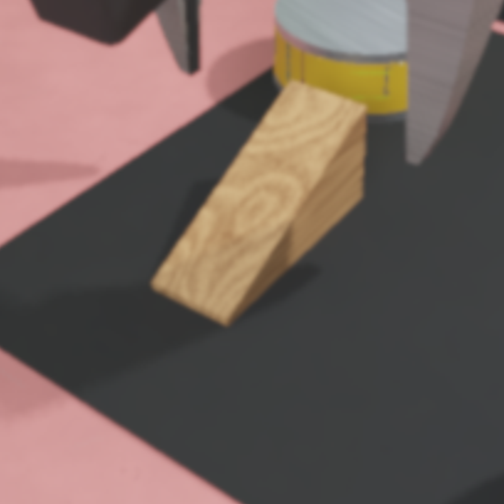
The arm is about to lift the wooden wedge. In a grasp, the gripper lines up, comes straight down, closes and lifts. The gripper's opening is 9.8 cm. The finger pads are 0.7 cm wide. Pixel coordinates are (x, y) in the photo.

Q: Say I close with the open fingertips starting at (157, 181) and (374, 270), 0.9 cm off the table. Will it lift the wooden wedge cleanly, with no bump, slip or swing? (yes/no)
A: yes
